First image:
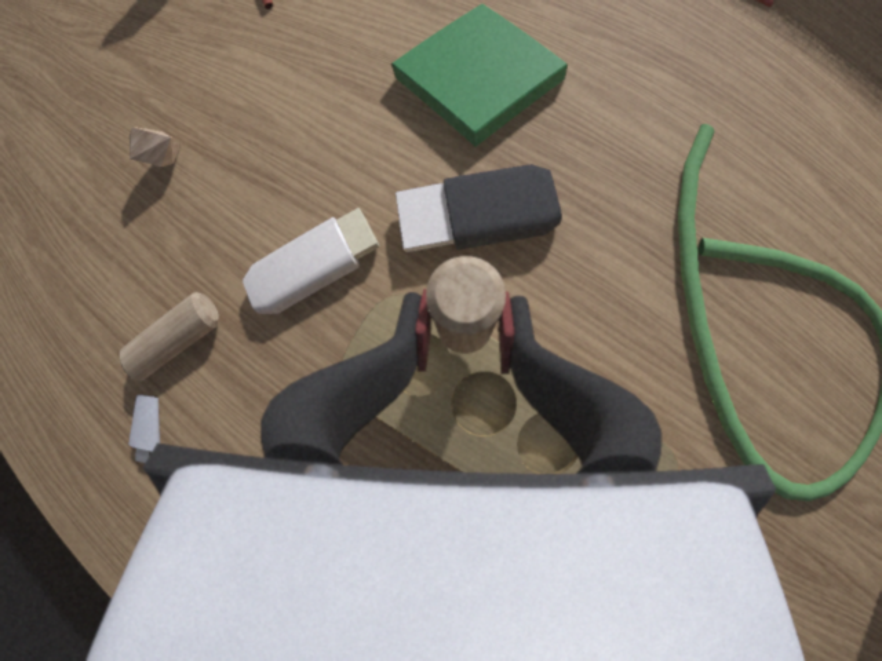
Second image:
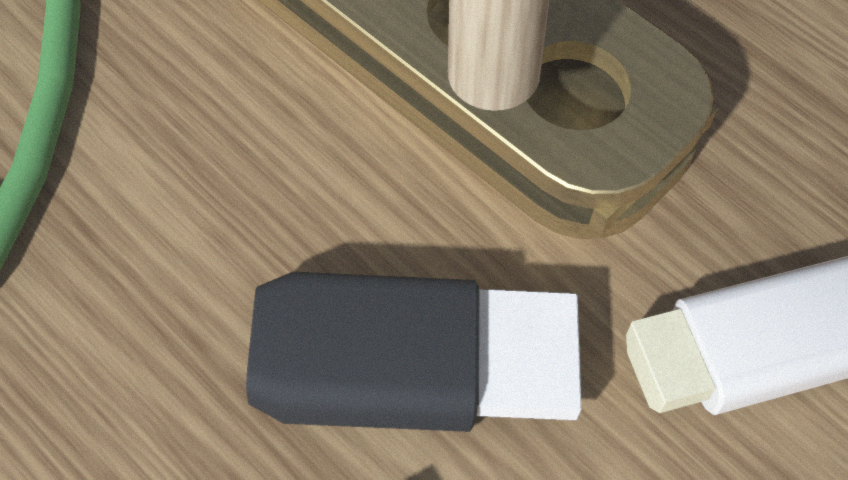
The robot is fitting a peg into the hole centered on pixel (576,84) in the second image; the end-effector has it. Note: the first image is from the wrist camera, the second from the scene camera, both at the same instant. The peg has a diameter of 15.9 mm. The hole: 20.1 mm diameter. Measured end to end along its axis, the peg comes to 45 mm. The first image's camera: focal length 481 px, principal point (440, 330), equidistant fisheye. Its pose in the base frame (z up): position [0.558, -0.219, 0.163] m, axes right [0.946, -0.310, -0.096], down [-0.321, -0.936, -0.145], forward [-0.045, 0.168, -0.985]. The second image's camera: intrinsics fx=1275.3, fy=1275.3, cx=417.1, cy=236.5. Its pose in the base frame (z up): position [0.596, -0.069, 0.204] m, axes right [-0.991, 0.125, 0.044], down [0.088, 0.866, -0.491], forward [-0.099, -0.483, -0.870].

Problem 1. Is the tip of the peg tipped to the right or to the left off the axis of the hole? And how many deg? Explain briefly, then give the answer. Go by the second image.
Tip at (493, 79)
10 mm back along its center line: (496, 43)
If it were straight, that would be at (499, 43)
The difference has a component of 3.1 px to the left
At about 6.01 px/mm, that's 3.1 / 6.01 = 0.5 mm
Its tail end leans asin(0.5 / 10) = 3° that way, so its tip points to the right
Final answer: 3° right

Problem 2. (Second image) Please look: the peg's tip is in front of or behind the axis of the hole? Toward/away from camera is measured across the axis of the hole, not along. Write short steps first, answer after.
Tip at (493, 79), hole at (576, 84)
Gap along the axis ≈ 9.7 mm
Pushed straight in, it lands at (488, 112)
Its miss has a component of 44.1 px toward the viewer
Scale that way ≈ 4.47 px/mm
Offset = 44.1 / 4.47 = 9.9 mm
Final answer: in front
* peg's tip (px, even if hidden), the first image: (464, 327)
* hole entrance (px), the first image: (418, 363)
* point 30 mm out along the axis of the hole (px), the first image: (401, 353)
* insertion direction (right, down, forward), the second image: [-0.04, 0.49, 0.87]
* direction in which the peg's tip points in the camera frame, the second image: [0.01, 0.50, 0.86]
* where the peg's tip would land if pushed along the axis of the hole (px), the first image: (466, 332)
